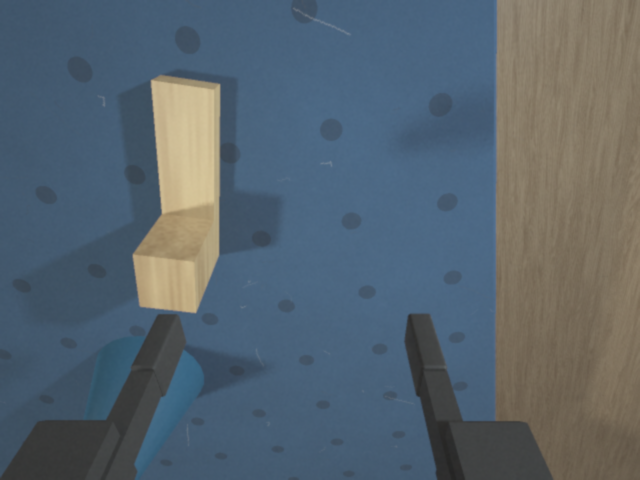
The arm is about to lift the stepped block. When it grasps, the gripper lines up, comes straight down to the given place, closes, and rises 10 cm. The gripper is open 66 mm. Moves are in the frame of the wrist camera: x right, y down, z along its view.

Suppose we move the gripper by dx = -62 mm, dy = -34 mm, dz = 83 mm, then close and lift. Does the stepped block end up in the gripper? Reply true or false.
true

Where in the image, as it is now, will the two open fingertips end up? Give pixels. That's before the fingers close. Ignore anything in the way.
[117, 224] and [247, 223]

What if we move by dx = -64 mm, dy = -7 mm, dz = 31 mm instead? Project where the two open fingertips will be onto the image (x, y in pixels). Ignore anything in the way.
[42, 291] and [216, 290]

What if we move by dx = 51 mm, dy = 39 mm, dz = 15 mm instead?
[350, 434] and [548, 434]

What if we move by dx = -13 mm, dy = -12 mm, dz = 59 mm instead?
[200, 271] and [348, 270]

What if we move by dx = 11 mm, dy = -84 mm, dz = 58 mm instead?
[253, 110] and [402, 109]
